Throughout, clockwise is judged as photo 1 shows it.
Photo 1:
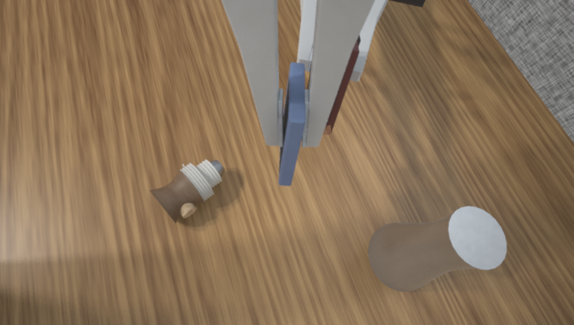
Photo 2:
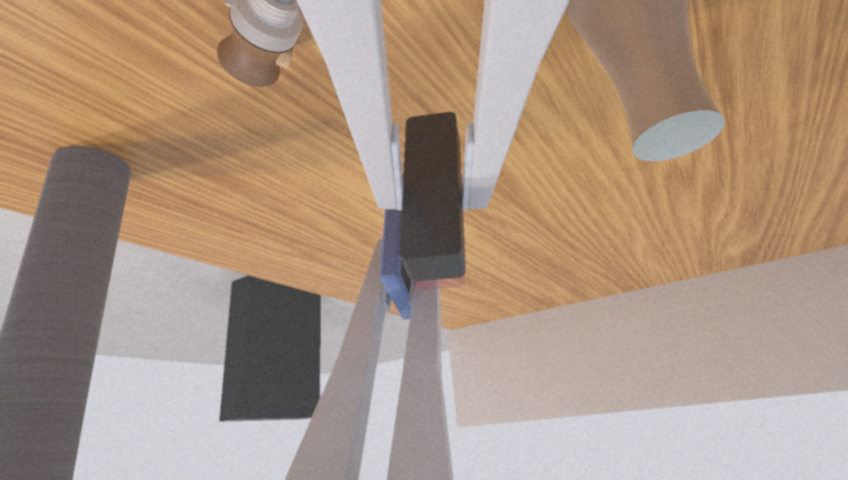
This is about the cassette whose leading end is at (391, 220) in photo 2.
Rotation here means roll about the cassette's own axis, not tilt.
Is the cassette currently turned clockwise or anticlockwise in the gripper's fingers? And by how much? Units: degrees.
6° clockwise
